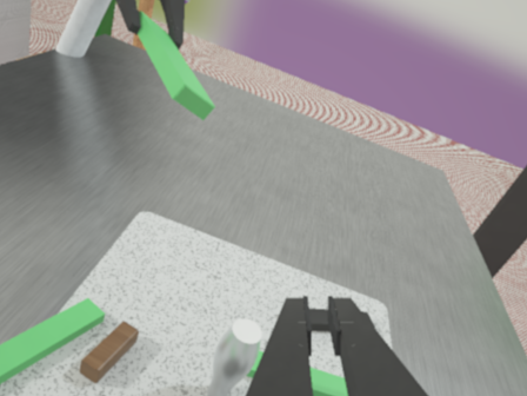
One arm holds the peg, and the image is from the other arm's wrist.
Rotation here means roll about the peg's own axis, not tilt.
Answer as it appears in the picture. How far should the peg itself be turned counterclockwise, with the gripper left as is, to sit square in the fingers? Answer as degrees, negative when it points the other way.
17
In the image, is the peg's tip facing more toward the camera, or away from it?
toward
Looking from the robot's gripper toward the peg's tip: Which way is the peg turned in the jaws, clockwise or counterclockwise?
counterclockwise
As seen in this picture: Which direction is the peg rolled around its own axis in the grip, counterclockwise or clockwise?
clockwise
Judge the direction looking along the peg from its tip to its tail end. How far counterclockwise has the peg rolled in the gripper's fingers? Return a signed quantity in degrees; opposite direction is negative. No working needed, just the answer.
-17
